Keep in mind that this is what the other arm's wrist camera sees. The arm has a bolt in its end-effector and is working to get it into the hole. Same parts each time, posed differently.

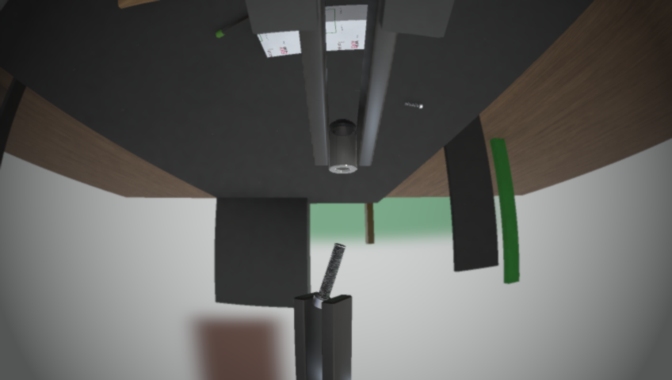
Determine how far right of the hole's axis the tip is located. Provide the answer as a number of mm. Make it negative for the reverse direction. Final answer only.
-1.3
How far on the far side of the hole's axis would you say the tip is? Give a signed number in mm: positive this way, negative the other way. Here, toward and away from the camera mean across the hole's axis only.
0.4
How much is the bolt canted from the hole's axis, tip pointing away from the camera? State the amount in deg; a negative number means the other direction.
-9.9
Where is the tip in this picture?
(340, 244)
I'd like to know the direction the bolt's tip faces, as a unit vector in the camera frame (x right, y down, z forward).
[0.30, -0.95, 0.04]

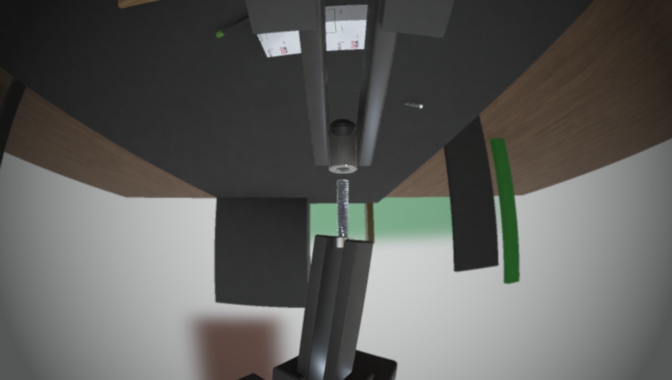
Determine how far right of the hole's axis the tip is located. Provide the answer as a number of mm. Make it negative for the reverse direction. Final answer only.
-0.1
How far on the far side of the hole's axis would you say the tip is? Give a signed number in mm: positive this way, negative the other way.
0.1
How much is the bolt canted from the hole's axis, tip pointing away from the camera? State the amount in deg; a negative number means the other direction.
-0.1
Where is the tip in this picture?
(342, 180)
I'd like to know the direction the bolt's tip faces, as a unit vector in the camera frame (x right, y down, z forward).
[0.00, -0.98, 0.22]

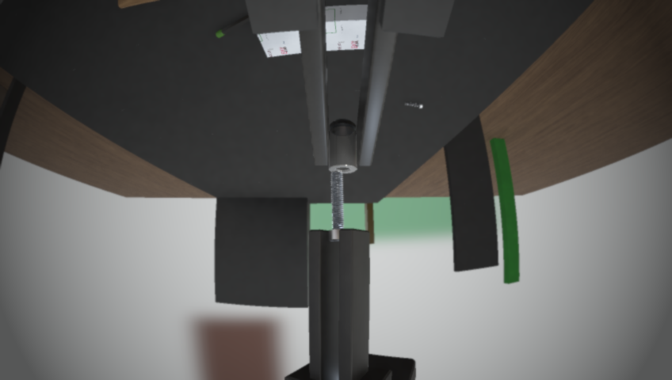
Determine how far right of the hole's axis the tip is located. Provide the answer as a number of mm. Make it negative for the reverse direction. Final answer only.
-3.1
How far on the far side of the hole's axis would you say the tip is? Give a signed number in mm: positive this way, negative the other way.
-2.1
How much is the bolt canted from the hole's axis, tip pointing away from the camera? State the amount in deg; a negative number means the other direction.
1.8
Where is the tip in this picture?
(336, 172)
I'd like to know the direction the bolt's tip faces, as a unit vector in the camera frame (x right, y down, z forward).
[-0.03, -0.97, 0.25]

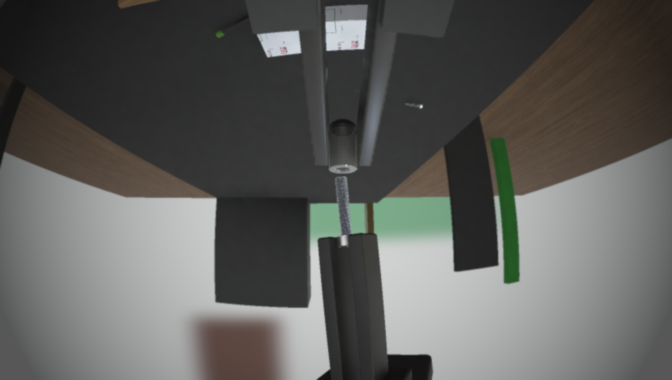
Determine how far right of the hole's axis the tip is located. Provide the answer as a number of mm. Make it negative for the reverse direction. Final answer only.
-1.0
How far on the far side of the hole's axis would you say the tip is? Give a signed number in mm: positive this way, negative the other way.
-2.0
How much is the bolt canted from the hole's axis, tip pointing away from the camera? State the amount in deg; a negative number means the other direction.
0.9
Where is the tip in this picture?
(340, 177)
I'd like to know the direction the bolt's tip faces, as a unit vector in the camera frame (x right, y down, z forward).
[-0.09, -0.97, 0.23]
